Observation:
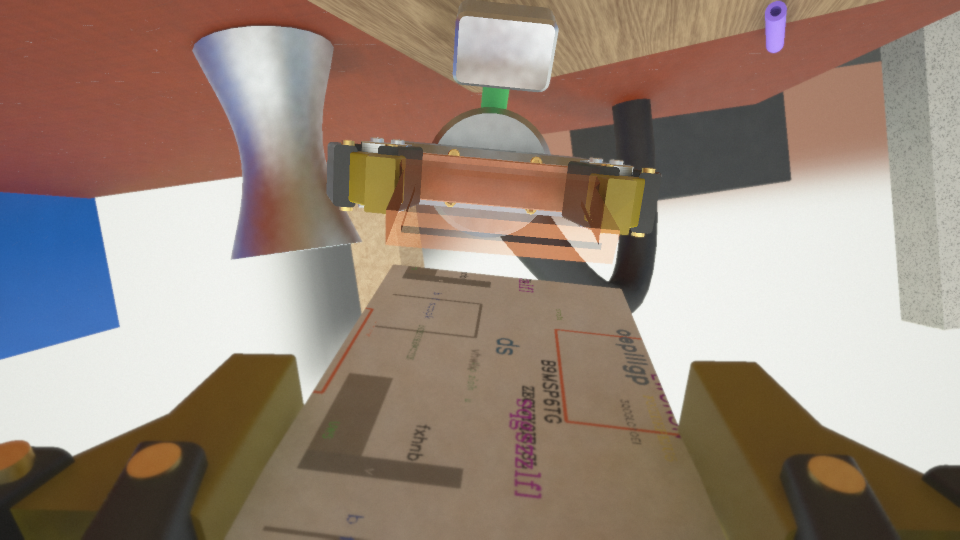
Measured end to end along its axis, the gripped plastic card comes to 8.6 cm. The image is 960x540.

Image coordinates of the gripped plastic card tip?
(506, 277)
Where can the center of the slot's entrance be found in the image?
(501, 237)
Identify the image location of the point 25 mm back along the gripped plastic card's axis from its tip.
(501, 327)
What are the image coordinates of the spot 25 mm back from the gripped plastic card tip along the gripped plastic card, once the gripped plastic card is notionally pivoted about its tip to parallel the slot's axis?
(511, 339)
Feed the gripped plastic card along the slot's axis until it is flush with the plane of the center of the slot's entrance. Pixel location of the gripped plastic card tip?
(502, 238)
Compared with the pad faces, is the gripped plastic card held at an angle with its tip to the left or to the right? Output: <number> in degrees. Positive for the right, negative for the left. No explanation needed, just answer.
3
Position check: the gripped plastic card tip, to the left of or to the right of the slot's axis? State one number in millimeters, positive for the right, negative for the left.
0.2
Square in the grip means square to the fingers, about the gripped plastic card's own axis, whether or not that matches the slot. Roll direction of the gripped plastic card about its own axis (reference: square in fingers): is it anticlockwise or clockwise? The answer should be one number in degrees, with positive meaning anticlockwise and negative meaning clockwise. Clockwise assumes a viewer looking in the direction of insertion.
-5
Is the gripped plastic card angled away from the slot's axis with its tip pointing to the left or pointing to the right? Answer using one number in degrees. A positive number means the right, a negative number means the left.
4
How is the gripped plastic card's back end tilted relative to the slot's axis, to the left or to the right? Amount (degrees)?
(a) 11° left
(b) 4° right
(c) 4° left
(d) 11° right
c
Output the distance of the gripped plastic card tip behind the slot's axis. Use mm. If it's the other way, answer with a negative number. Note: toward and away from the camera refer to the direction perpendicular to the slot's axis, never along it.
0.3
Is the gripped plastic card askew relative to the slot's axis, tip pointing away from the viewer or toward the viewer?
away
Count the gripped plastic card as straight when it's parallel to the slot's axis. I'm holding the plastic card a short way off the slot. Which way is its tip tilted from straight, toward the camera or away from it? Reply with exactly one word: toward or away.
away
